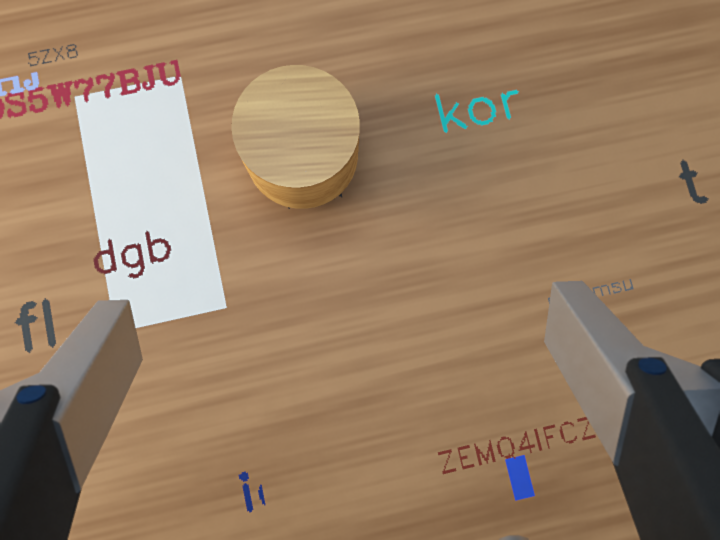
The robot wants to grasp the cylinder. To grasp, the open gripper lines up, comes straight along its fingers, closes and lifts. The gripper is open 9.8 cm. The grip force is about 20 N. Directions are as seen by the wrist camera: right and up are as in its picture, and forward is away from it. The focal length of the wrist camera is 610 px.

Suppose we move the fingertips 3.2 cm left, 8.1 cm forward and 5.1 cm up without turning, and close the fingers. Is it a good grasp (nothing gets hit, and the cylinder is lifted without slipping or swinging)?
Yes

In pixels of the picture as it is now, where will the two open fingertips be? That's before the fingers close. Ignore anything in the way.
[130, 171] and [394, 161]

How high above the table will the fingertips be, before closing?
1.9 cm

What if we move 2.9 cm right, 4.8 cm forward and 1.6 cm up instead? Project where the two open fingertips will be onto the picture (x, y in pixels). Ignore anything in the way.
[284, 264] and [592, 252]

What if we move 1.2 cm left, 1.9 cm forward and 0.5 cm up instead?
[119, 306] and [483, 290]

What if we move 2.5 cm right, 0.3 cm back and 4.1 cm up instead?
[241, 153] and [660, 139]

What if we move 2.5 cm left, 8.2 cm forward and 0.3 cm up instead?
[150, 302] and [414, 291]
